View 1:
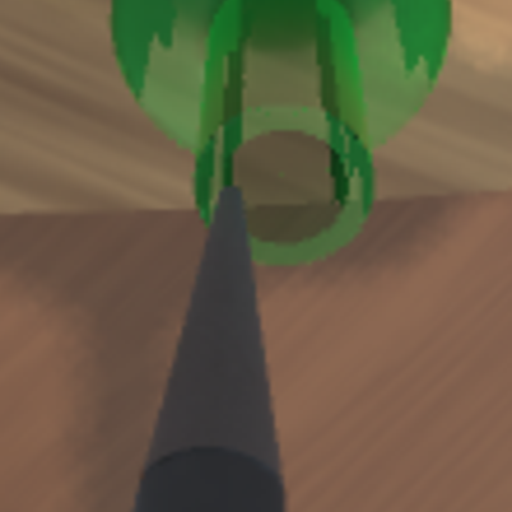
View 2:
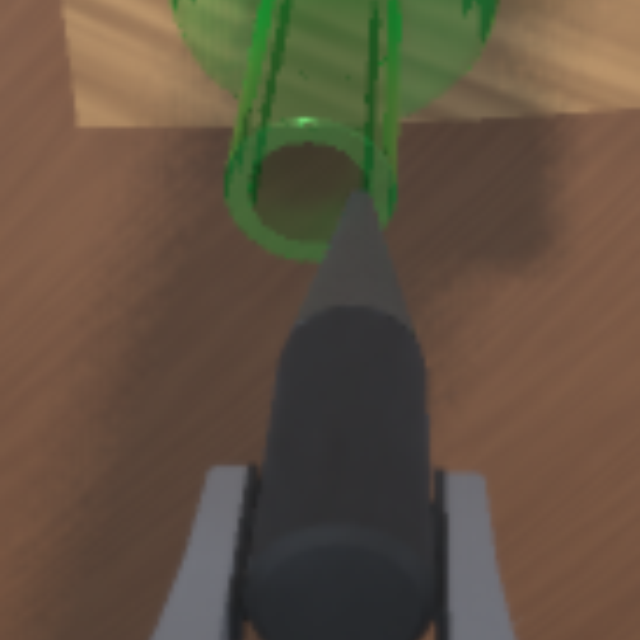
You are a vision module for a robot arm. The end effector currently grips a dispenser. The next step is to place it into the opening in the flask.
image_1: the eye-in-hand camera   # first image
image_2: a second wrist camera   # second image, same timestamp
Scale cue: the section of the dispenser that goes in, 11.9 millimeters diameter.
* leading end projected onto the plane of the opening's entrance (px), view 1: [230, 188]
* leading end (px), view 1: [230, 194]
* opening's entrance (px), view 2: [309, 193]

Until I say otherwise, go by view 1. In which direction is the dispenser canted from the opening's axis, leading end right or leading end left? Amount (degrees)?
right, 1°

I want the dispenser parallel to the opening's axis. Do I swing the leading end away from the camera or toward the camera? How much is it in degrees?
away, 12°

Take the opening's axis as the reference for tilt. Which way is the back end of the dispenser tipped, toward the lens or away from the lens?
Away from the lens
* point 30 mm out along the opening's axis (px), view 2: [291, 354]
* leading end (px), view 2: [360, 199]
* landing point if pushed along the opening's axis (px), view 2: [360, 193]
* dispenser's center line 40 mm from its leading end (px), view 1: [213, 467]
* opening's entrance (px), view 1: [284, 187]

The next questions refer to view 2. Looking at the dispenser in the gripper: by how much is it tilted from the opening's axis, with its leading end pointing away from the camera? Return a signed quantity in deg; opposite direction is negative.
12

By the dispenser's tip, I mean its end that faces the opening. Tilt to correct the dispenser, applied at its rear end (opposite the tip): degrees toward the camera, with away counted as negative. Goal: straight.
-12°

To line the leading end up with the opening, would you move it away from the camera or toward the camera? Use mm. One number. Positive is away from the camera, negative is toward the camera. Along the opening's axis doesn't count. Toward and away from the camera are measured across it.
0.6
